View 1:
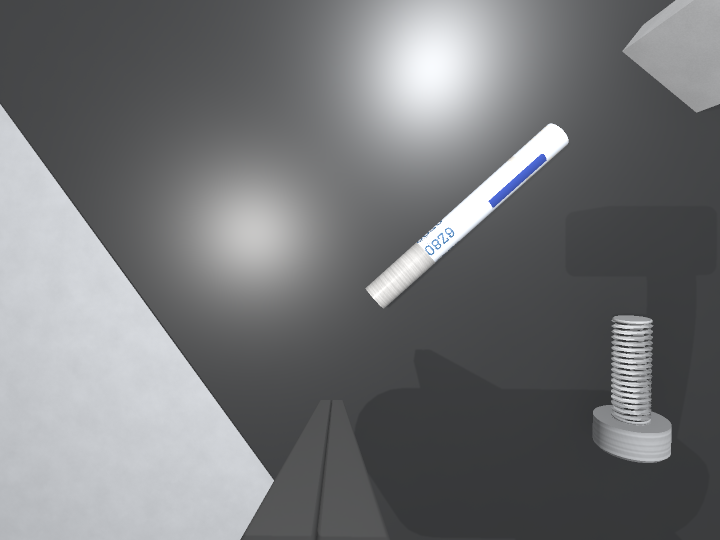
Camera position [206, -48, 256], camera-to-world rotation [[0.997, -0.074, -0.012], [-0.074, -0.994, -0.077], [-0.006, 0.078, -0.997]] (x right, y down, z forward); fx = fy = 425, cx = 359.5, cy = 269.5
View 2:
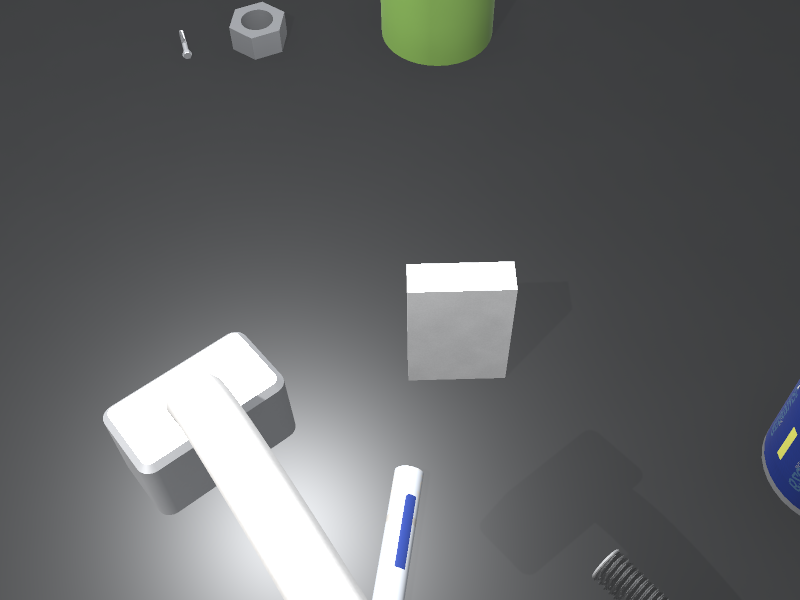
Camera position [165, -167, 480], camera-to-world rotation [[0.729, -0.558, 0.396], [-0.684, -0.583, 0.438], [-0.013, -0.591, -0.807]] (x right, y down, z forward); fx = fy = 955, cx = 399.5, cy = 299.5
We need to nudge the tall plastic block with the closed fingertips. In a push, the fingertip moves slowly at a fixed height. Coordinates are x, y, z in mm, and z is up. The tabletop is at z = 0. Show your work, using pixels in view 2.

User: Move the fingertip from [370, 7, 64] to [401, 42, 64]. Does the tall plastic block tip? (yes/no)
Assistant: Center of mass: [458, 324]
Path: [469, 357] to [464, 284]
The push is 64 mm up, and the edge of the base is 10 mm past the center of mass.
Tipping takes table friction over about 0.2, and most tables have more.
Answer: yes
